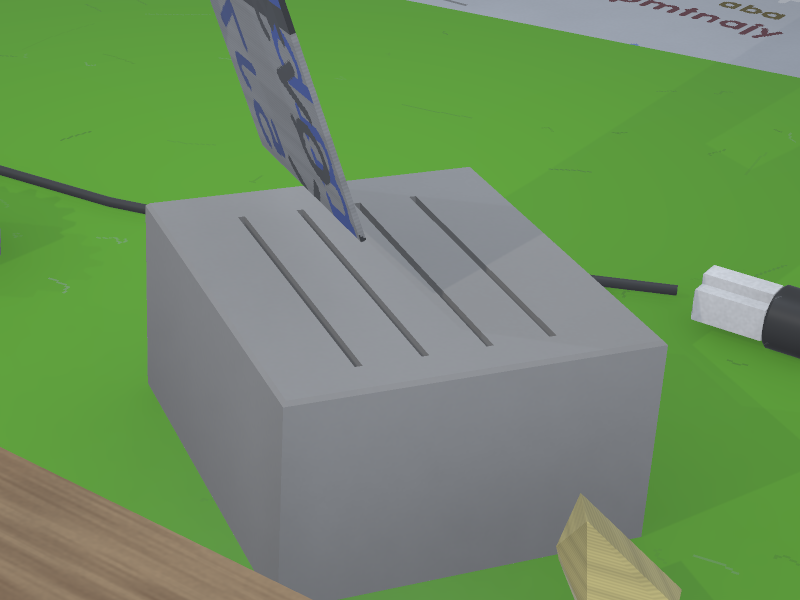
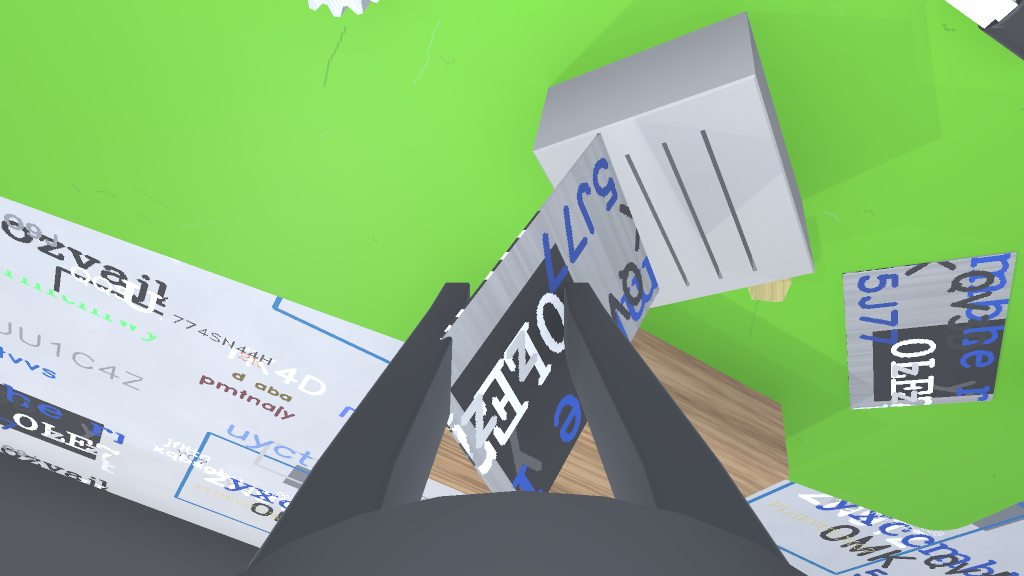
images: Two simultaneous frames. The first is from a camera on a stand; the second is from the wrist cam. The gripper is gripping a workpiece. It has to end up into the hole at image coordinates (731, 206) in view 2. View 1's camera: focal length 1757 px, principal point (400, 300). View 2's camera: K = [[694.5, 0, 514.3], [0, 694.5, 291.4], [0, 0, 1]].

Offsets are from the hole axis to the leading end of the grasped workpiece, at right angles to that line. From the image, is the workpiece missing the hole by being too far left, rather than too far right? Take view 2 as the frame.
Yes
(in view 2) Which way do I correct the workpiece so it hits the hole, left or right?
right
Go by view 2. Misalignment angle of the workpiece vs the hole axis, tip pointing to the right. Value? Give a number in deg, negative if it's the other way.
+20
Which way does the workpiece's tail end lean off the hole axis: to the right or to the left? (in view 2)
Left
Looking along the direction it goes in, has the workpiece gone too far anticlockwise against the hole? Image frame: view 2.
No
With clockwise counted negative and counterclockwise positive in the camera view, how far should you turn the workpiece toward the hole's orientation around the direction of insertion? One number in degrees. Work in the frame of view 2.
+2°
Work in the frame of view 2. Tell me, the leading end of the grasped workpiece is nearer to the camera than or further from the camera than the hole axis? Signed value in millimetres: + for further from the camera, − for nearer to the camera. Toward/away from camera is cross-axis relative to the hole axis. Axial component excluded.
-5.3
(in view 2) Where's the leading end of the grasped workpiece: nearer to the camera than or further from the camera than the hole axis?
Nearer
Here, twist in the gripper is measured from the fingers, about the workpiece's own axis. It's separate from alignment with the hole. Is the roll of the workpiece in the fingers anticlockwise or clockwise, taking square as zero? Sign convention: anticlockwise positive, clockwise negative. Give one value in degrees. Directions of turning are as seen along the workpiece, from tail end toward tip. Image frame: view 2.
+27
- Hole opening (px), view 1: (477, 260)
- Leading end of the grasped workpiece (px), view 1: (310, 189)
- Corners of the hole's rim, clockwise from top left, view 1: (411, 199), (418, 198), (553, 332), (546, 333)
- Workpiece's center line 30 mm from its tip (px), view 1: (250, 19)
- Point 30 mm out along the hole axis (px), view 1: (491, 87)
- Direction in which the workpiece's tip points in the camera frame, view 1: [0.29, 0.85, 0.45]
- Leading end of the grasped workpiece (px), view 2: (631, 216)
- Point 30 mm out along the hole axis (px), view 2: (736, 280)
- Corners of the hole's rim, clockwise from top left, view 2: (701, 134), (705, 132), (756, 268), (752, 269)
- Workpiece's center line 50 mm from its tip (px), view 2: (550, 342)
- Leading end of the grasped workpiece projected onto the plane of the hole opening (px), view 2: (632, 194)
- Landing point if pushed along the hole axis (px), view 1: (308, 244)
